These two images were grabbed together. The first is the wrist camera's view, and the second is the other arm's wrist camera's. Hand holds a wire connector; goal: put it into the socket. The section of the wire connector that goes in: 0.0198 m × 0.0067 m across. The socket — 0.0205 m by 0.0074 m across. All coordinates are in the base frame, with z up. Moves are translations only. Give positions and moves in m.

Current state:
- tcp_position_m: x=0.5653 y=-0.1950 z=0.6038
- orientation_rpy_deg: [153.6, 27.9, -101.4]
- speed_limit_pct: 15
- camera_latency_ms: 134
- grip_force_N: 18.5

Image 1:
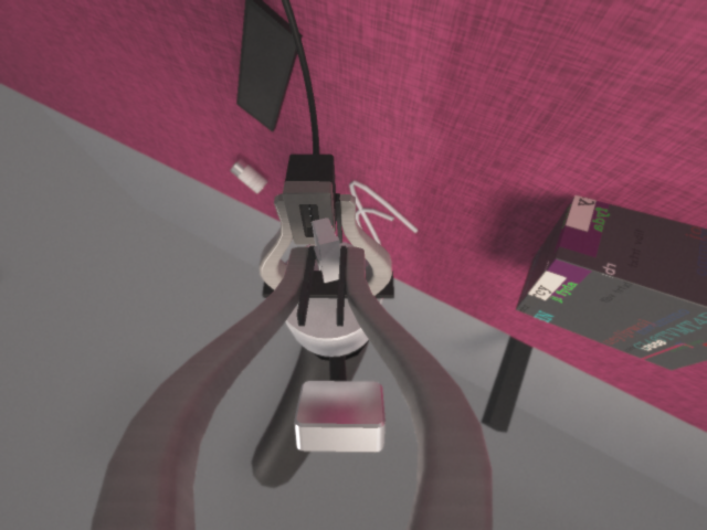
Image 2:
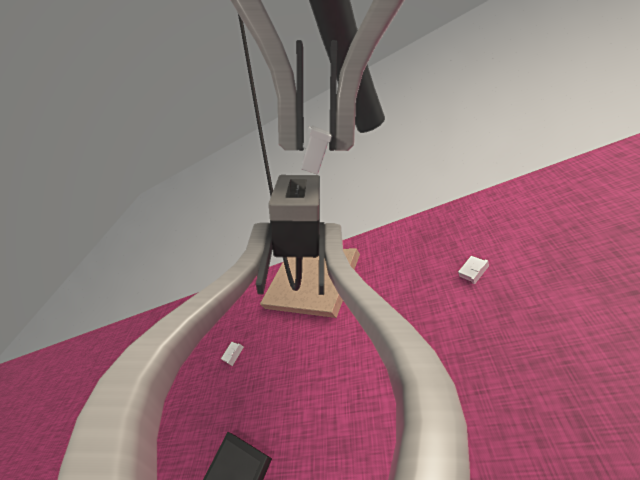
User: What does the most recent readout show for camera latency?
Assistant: 134 ms
